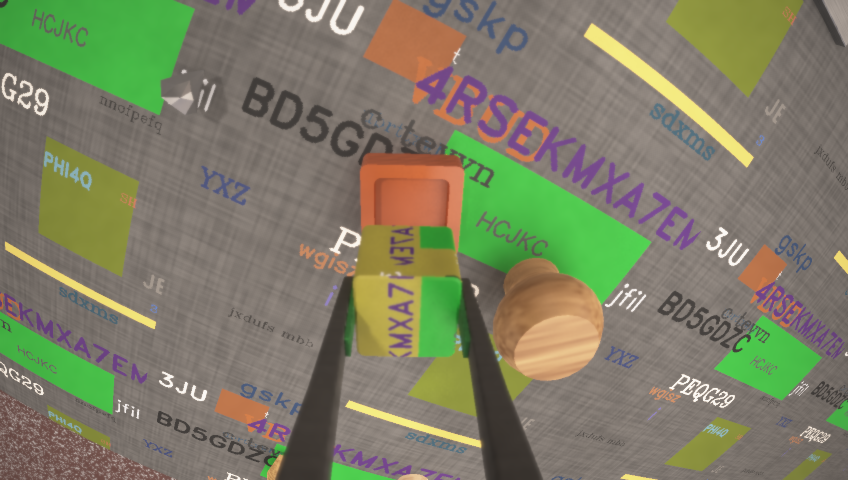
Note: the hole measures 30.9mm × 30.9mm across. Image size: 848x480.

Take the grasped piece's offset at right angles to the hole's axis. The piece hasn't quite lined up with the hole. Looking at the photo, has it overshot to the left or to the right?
It has overshot to the left.
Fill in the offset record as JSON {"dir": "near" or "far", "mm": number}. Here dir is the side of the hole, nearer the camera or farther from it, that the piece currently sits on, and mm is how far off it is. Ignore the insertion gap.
{"dir": "near", "mm": 2.2}
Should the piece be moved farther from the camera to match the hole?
Yes
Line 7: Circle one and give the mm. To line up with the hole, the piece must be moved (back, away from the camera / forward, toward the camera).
Back, away from the camera, 2.2 mm
